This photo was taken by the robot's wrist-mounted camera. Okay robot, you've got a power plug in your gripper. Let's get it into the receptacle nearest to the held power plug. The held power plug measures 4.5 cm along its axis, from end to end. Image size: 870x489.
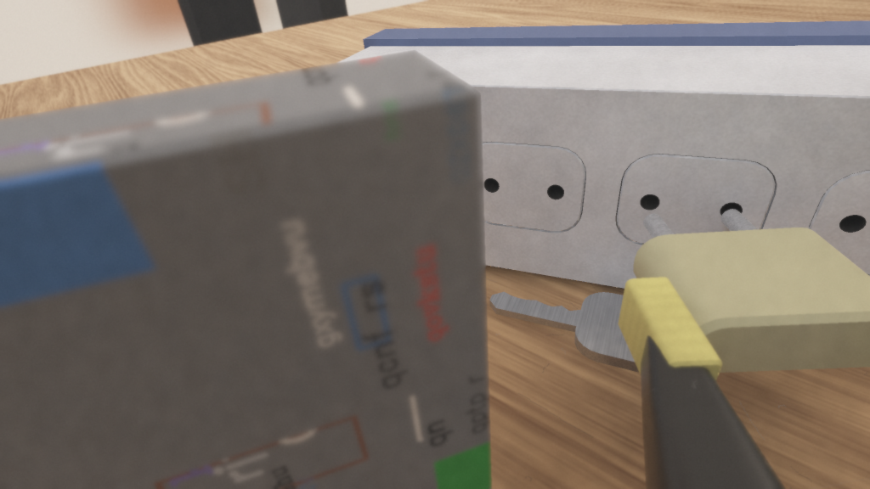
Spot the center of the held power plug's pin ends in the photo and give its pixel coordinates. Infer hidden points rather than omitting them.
[690, 217]
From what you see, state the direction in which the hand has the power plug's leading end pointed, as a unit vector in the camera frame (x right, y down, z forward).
[0.02, -0.56, 0.83]
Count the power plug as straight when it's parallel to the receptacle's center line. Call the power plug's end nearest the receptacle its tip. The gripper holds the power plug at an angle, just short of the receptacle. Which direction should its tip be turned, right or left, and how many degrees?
Right, 21 degrees
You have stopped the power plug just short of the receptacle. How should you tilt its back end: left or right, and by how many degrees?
Left, 21°
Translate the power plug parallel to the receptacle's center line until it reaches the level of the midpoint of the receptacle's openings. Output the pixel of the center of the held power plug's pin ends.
[689, 206]
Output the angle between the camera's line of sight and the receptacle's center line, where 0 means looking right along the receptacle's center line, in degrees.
30
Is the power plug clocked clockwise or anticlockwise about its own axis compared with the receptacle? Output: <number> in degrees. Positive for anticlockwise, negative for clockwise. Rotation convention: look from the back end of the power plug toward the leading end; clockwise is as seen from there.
0
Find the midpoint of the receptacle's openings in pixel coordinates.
[689, 206]
